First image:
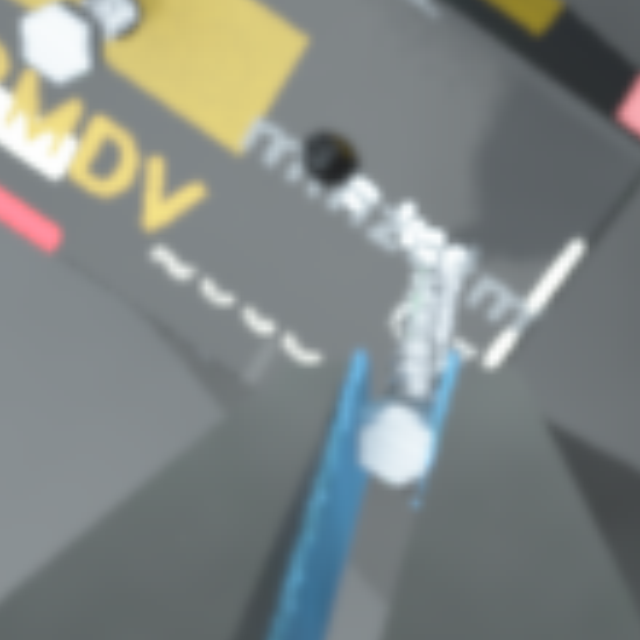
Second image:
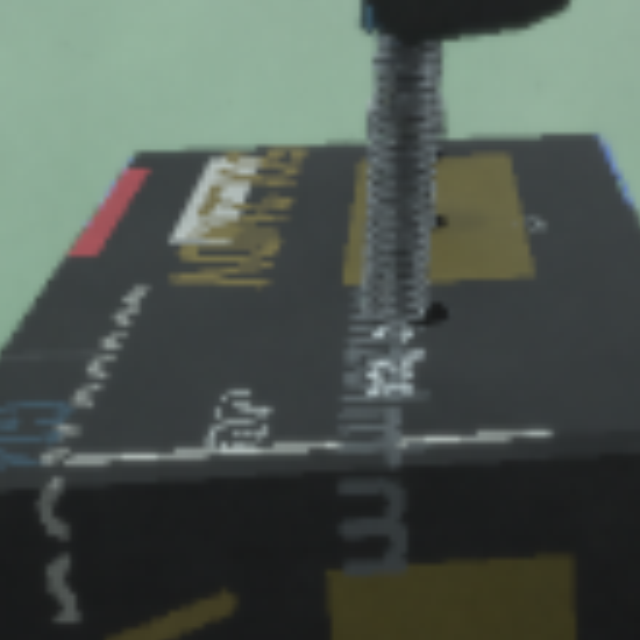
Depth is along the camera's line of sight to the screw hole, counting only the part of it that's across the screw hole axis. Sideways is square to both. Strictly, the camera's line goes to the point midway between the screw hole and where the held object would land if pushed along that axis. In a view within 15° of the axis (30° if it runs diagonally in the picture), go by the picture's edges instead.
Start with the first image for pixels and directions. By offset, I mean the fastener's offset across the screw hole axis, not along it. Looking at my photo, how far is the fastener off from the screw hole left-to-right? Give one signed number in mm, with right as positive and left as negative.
+10.7 mm
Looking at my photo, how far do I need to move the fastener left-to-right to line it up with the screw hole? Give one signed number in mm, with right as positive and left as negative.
-10.7 mm
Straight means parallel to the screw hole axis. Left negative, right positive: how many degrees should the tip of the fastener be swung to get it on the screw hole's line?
9°
